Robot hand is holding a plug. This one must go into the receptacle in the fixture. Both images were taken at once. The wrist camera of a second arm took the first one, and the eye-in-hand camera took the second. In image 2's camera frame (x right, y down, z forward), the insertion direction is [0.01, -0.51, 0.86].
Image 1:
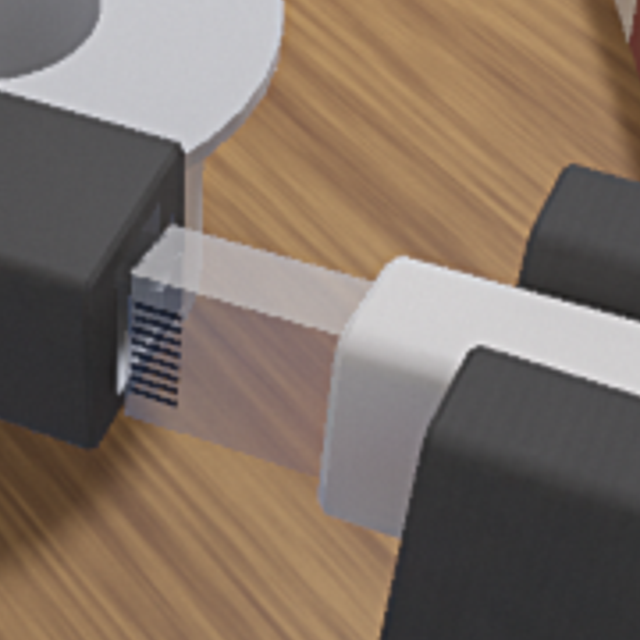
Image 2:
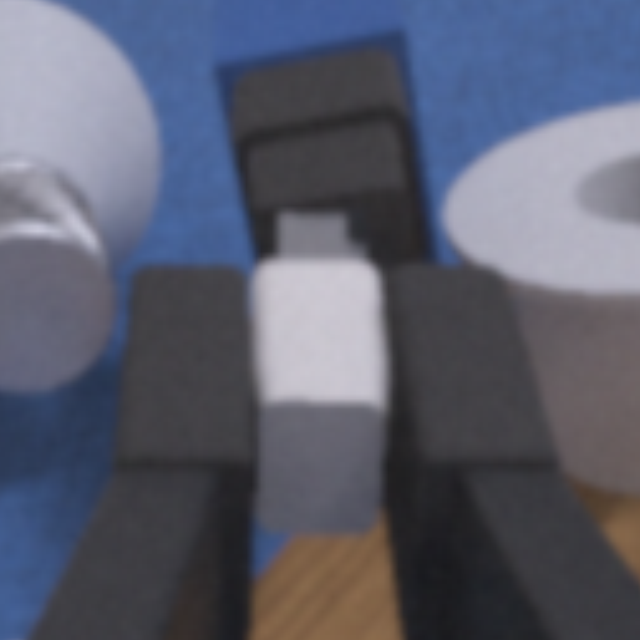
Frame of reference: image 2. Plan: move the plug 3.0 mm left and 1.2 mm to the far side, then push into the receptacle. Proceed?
No. That move goes the wrong way. Twist the plug 11.5° counterclockwise, as seen from its tail end. Shift the plug 3.0 mm right and 1.2 mm to the far side. Then push it straight in.
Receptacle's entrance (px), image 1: (139, 298)
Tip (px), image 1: (145, 319)
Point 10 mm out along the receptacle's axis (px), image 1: (274, 341)
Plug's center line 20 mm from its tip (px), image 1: (429, 406)
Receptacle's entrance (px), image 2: (339, 265)
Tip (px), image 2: (310, 265)
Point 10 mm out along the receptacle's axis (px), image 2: (344, 310)
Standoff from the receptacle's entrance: 1.8 mm
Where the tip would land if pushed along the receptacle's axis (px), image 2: (310, 257)
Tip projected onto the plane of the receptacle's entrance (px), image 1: (121, 311)
